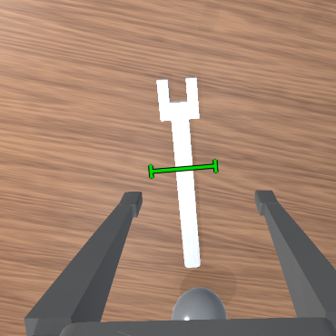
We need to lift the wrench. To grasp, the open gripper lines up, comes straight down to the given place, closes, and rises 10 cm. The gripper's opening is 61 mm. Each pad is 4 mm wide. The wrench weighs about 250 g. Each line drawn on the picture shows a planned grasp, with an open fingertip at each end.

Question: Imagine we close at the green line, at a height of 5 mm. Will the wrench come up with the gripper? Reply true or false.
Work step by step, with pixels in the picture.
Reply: Open fingertips: [151, 171] and [215, 166]
Way in: clear.
The fingers overlap it by 5 mm from their tips.
Width at the pads: 15 mm
Once gripped, the pads press on it head-on.
Weight: about 250 g
Center of mass: [184, 169], 1 mm horizontally from the middle of where it's gripped
The pads can hold that.
Answer: true
